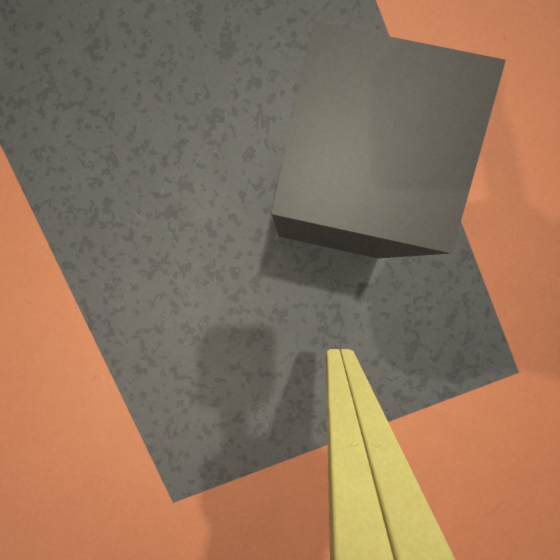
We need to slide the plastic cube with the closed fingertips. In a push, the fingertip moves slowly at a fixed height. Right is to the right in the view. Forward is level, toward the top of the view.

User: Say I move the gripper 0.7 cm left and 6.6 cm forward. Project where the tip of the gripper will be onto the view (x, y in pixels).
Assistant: (323, 183)

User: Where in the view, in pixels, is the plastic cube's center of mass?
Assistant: (355, 176)

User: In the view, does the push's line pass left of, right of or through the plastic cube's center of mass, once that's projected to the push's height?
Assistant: Left of it

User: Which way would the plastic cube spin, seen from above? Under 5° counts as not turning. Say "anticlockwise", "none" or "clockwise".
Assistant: clockwise

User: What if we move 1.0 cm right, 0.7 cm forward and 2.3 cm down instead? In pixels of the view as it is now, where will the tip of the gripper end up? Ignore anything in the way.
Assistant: (349, 322)
